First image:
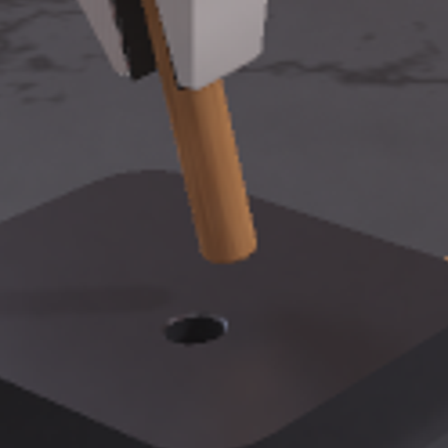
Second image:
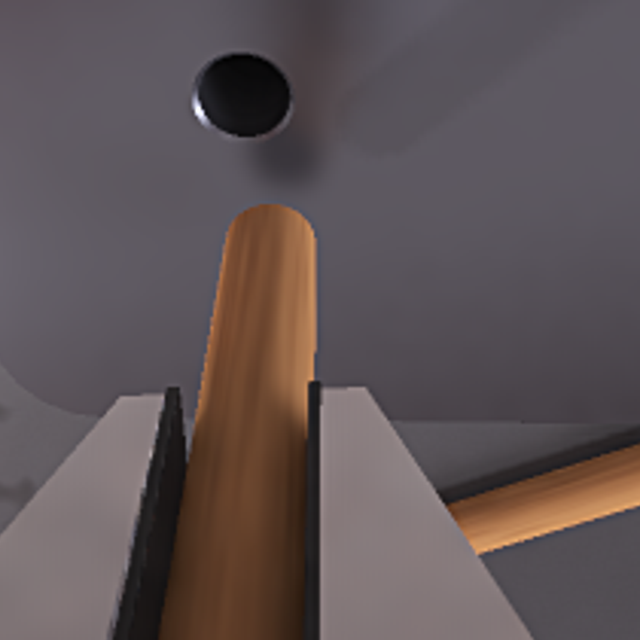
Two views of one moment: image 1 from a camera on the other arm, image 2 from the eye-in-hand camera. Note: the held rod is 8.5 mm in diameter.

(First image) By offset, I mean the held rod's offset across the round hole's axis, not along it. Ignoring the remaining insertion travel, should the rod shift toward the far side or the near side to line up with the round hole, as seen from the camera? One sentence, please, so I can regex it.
It should shift toward the near side.
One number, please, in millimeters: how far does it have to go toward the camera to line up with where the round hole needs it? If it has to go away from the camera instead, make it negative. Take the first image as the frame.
+10 mm
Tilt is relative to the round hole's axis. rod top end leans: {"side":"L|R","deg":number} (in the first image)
{"side":"L","deg":6}
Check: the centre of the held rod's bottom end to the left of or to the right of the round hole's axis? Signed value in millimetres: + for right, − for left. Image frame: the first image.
7
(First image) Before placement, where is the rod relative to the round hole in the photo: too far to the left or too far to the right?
It's too far to the right.
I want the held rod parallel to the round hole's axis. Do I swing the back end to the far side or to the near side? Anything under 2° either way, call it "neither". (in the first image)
neither
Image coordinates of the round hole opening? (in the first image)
[194, 328]
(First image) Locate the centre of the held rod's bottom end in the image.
[230, 252]
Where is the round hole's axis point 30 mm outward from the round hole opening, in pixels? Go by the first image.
[171, 140]
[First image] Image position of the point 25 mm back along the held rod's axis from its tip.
[195, 100]
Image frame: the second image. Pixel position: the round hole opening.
[243, 98]
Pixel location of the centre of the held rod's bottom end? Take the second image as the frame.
[270, 240]
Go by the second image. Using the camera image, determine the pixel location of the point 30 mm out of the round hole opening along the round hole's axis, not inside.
[191, 293]
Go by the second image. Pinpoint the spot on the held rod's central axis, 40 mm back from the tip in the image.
[240, 589]
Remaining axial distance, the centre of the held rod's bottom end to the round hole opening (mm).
7 mm
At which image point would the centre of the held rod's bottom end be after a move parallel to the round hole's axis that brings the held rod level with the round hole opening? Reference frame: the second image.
[278, 198]
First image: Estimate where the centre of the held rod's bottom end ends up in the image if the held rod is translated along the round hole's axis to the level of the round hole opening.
[234, 295]
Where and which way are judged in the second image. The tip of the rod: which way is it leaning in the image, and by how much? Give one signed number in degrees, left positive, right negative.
2°
